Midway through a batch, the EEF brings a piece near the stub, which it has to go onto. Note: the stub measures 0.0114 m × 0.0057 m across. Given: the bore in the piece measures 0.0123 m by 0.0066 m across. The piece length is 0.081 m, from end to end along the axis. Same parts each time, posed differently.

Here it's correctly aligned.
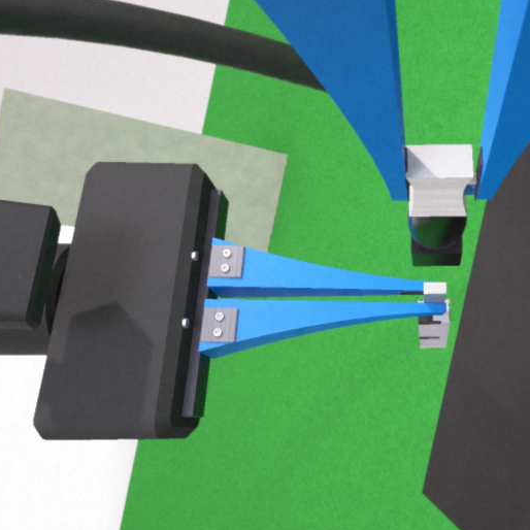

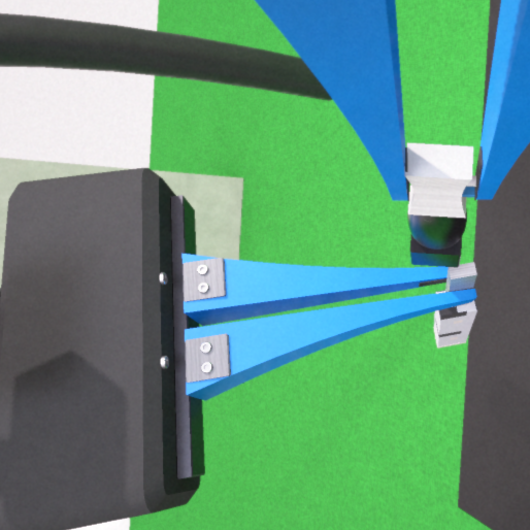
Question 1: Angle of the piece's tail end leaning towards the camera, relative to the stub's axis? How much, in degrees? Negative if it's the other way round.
0
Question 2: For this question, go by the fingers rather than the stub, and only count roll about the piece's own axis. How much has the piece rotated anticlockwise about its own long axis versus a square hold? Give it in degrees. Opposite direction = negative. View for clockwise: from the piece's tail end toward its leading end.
-4
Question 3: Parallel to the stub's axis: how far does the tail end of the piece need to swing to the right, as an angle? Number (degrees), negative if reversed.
0
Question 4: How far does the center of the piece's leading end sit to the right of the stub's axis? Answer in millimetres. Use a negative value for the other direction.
-11.9
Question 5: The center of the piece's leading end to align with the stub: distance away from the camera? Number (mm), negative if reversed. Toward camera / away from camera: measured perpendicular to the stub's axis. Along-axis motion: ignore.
-4.1
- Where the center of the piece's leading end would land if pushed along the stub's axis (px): (435, 258)
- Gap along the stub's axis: 11.3 mm

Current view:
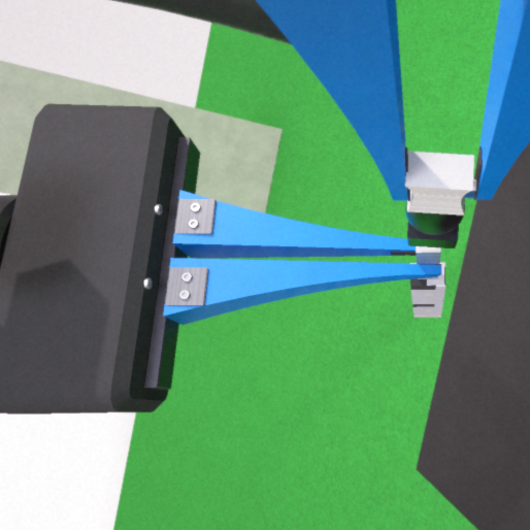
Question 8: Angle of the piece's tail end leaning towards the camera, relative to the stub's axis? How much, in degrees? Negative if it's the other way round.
6
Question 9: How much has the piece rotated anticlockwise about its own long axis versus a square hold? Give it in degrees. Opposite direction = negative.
-4
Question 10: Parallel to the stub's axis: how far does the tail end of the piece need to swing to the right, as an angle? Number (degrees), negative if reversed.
-1
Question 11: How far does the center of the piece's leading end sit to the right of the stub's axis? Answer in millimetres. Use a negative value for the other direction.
1.6
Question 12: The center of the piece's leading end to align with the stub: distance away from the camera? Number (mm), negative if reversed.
1.1
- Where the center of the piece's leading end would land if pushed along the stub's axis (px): (431, 248)
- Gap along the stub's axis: 26.5 mm

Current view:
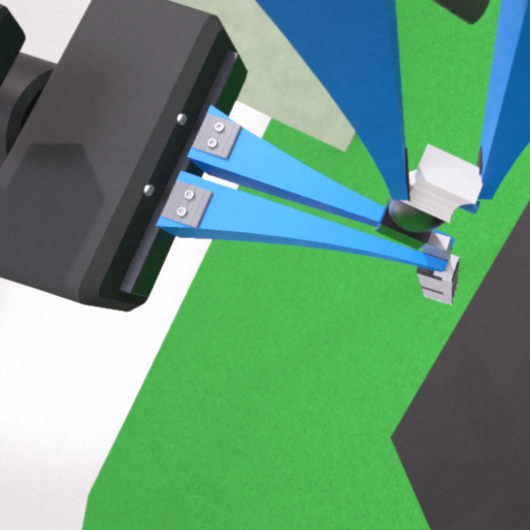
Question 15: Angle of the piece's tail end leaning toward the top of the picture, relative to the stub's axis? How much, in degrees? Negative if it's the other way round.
-4
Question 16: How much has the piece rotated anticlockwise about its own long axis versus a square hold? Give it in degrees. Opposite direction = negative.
-23
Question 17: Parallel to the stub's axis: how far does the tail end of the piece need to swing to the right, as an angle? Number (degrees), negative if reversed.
-14
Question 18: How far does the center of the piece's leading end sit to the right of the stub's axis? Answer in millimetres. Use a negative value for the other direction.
-13.2
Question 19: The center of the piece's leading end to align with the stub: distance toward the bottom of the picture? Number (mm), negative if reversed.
4.5
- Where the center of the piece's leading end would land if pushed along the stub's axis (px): (404, 229)
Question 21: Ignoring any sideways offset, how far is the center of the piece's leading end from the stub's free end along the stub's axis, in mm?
Hard to tell when looking along the axis: roughly 0 to 16 mm. A look from the side would settle it.

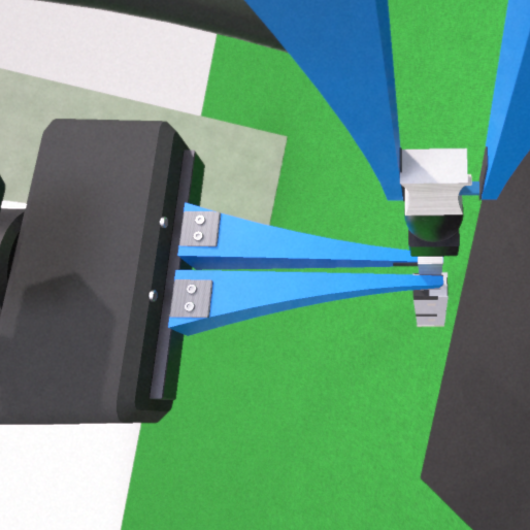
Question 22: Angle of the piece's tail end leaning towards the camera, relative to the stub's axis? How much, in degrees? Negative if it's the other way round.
2
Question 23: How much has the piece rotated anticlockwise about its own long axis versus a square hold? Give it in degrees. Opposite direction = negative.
0
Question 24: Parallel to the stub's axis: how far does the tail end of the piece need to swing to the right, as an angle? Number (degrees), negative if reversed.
0
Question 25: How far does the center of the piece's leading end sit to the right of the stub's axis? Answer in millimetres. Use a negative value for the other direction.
1.6
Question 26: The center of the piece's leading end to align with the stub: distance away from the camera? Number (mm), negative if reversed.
1.0
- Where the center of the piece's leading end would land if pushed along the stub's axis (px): (433, 259)
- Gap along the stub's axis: 30.1 mm

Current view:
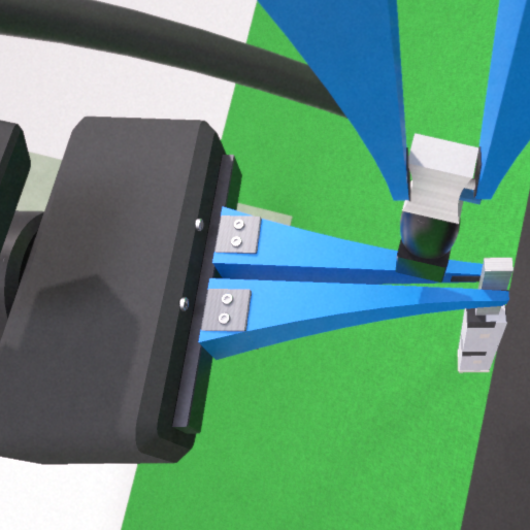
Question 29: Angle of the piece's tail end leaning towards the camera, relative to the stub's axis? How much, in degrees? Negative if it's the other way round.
1
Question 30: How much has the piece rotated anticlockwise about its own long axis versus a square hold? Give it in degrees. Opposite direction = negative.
-13
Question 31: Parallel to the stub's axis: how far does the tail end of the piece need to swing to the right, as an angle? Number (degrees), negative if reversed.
-5
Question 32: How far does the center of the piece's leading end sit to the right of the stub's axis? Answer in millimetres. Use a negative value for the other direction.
-30.8
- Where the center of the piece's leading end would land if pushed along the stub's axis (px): (422, 263)
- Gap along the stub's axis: 1.1 mm

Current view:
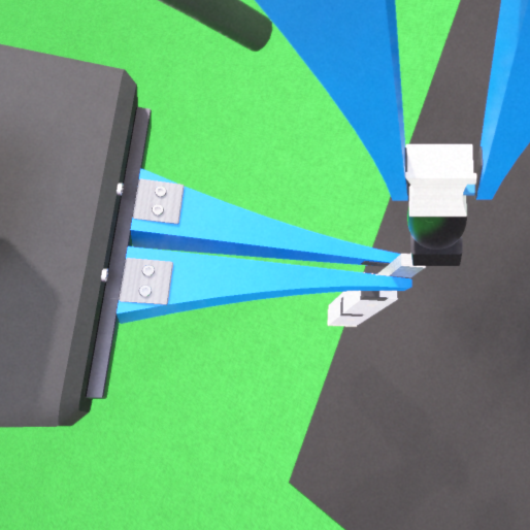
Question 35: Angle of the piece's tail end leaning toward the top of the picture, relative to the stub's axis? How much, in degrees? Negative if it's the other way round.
2
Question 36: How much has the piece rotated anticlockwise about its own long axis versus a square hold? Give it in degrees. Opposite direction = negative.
-1
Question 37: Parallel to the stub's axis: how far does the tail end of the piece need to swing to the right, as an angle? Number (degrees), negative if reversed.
20
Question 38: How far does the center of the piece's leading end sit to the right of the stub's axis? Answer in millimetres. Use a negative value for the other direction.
-0.4
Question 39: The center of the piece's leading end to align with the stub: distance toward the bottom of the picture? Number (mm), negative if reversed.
-3.4
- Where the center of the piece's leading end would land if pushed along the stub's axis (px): (412, 267)
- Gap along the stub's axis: 30.4 mm

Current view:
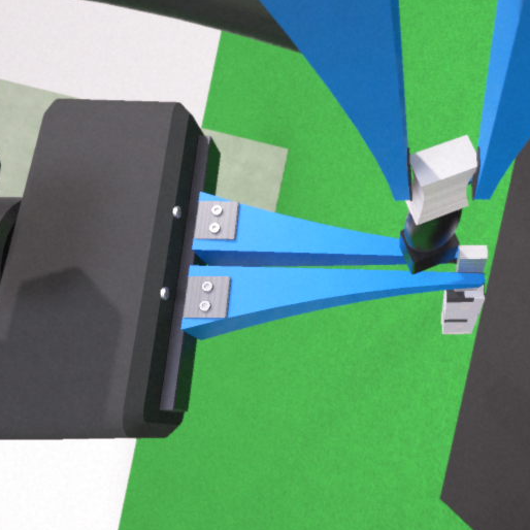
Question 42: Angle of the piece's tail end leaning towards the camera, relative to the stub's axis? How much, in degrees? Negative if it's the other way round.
-1
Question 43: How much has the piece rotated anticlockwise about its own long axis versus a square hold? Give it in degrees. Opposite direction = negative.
23
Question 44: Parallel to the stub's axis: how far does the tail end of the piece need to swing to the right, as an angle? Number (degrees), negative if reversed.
-4
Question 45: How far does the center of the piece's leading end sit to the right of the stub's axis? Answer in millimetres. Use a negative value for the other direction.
-18.9
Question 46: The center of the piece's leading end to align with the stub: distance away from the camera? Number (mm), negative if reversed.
3.0
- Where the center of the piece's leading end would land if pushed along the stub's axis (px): (427, 253)
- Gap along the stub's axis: 2.9 mm
